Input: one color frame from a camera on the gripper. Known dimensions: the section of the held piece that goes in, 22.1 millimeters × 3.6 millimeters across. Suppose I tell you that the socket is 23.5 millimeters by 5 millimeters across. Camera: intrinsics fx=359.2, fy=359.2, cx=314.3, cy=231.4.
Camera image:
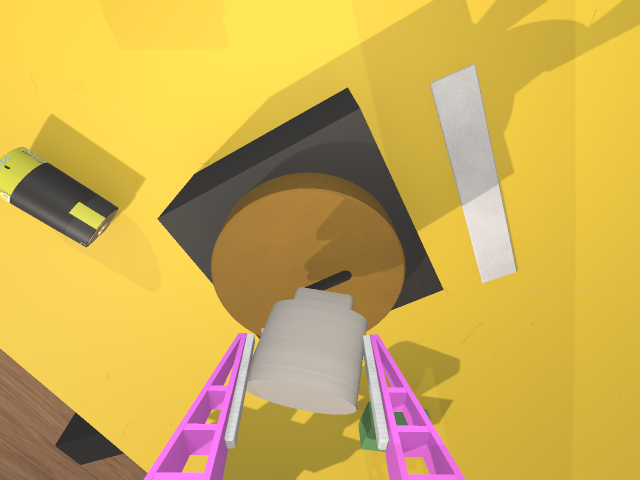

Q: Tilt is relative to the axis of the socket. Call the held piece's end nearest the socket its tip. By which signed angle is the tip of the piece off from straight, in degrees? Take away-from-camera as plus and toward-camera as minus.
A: -6°
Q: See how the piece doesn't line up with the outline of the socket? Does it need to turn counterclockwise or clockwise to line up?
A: counterclockwise
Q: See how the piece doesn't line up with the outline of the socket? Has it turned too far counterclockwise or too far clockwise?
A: clockwise
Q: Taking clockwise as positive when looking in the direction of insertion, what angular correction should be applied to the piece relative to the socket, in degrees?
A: -30°
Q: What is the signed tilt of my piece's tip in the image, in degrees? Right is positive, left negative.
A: 13°
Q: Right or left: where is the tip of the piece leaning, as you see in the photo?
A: right
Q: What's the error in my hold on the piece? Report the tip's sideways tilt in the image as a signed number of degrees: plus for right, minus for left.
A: 13°
